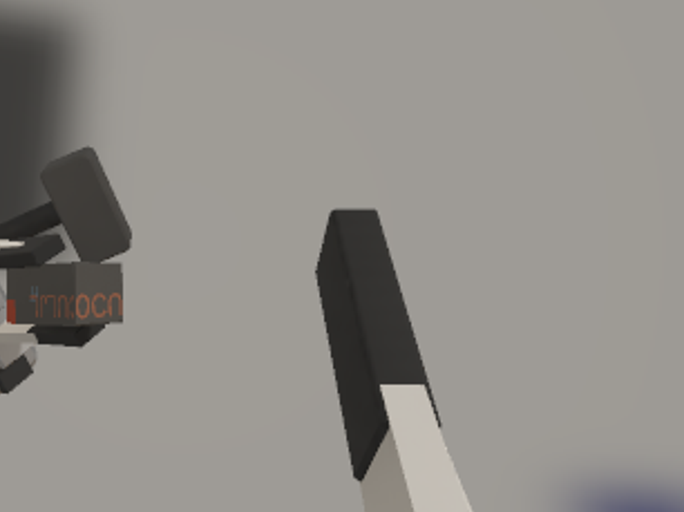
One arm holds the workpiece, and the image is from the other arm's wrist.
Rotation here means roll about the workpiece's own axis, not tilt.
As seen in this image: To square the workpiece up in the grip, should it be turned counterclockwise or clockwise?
Counterclockwise
